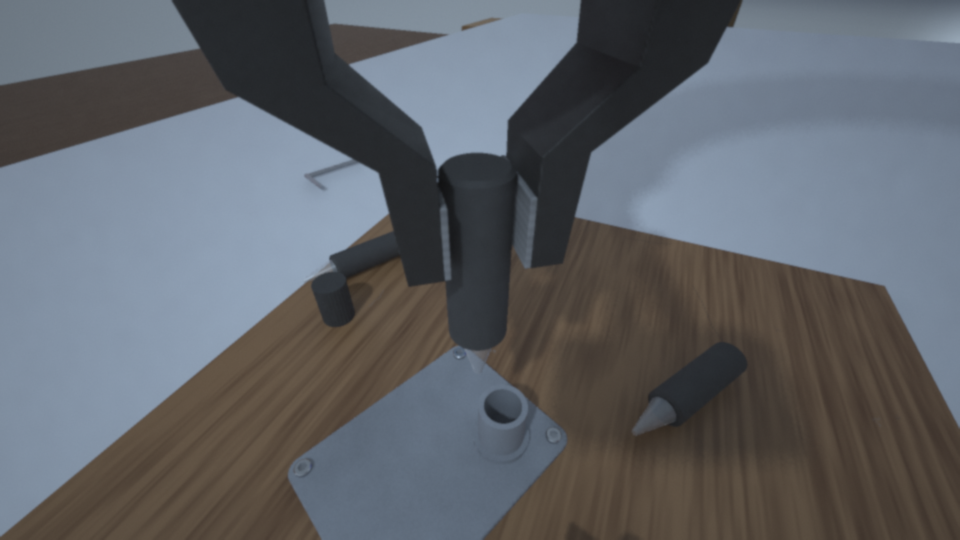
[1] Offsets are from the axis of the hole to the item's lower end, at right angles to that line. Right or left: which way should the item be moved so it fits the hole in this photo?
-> right
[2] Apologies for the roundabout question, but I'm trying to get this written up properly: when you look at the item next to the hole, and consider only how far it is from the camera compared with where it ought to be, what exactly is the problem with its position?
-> It's too close to the camera
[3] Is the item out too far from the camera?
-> No
